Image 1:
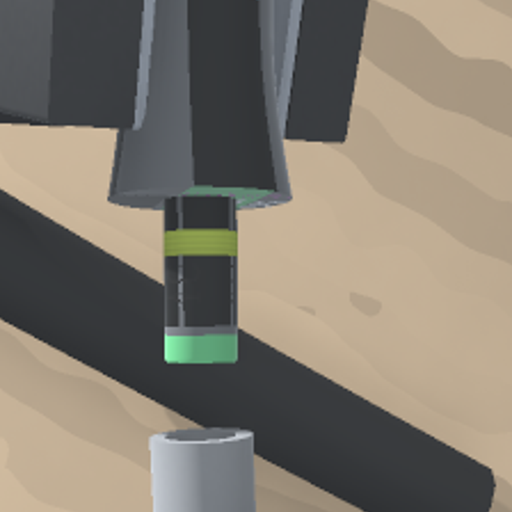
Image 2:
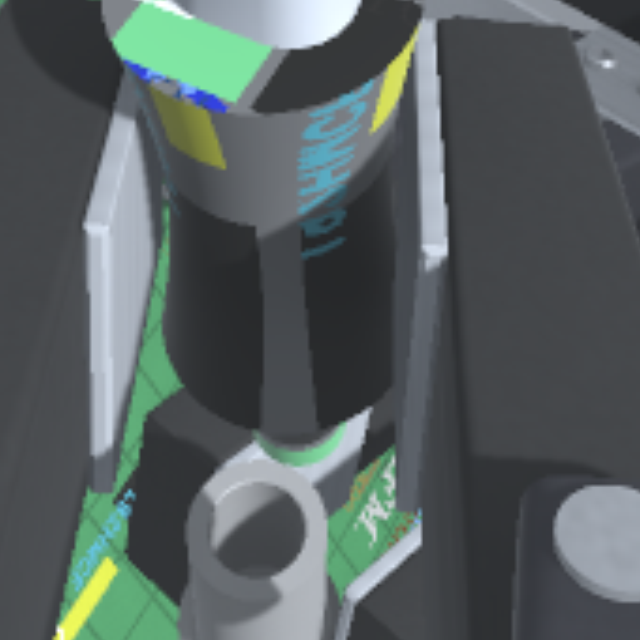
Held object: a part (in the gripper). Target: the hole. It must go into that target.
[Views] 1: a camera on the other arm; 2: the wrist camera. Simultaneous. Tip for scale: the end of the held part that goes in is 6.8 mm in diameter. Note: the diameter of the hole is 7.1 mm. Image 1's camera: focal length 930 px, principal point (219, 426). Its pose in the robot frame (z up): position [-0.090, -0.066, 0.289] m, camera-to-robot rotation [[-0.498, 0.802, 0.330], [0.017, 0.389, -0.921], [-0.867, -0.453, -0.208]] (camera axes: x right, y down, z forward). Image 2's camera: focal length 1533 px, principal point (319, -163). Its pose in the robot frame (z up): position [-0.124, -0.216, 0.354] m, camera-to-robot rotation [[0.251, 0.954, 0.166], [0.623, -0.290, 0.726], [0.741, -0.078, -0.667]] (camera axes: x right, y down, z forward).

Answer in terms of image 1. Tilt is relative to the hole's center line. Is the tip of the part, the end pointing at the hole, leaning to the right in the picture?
No
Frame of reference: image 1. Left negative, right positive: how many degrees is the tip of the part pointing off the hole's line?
-2°
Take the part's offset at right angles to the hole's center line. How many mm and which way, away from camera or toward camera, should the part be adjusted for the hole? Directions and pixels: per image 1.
5.2 mm away from the camera.
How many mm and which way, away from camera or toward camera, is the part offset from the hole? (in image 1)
5.2 mm toward the camera.
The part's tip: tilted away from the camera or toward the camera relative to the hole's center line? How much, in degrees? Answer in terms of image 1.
toward, 1°
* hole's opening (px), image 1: (201, 435)
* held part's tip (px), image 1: (201, 361)
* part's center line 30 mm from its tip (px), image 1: (198, 29)
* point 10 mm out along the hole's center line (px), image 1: (197, 335)
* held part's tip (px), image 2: (299, 422)
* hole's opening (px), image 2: (257, 528)
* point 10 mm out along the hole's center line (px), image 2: (254, 463)
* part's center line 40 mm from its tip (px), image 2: (270, 66)
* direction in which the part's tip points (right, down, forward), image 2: [0.03, 0.75, 0.66]
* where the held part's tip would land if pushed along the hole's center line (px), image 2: (298, 472)
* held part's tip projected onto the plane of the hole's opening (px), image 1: (205, 443)
